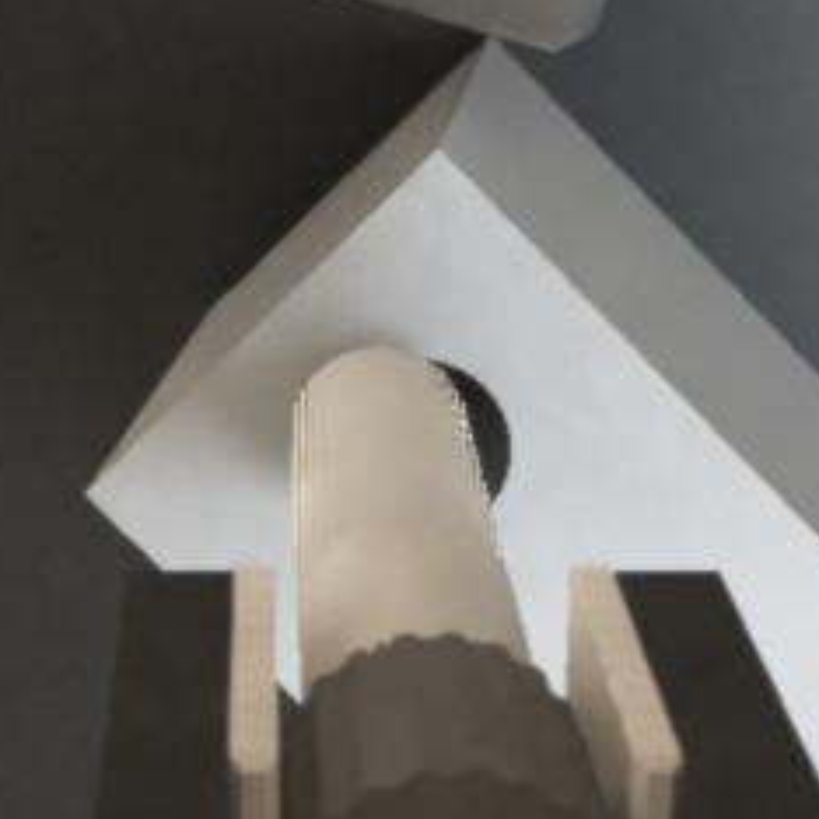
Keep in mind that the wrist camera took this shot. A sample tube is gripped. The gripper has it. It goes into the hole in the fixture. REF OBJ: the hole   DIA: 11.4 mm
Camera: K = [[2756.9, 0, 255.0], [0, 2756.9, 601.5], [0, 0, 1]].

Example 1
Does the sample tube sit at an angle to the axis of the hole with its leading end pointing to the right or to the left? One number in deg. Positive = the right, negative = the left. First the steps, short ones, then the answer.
Leading end at (378, 428)
50 mm back along its center line: (426, 743)
If it were straight, that would be at (266, 733)
The difference has a component of 154.3 px to the right
At about 22.71 px/mm, that's 154.3 / 22.71 = 6.8 mm
Its tail end leans asin(6.8 / 50) = 8° that way, so its leading end points to the left
Final answer: -8
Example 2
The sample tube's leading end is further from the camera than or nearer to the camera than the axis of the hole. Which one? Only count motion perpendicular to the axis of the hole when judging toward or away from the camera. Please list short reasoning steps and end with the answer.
Leading end at (378, 428), hole at (418, 449)
Gap along the axis ≈ 0.8 mm
Pushed straight in, it lands at (379, 425)
Its miss has a component of 10.4 px nearer to the camera
Scale that way ≈ 15.65 px/mm
Offset = 10.4 / 15.65 = 0.7 mm
Final answer: Nearer
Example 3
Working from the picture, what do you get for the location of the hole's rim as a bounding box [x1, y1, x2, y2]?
[326, 359, 511, 537]
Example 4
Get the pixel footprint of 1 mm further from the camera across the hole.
15.6
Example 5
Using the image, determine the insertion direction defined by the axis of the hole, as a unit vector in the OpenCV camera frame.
[0.14, -0.33, 0.93]
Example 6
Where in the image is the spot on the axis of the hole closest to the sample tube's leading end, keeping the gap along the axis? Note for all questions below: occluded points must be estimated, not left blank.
(417, 453)
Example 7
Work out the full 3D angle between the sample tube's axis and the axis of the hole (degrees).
8°
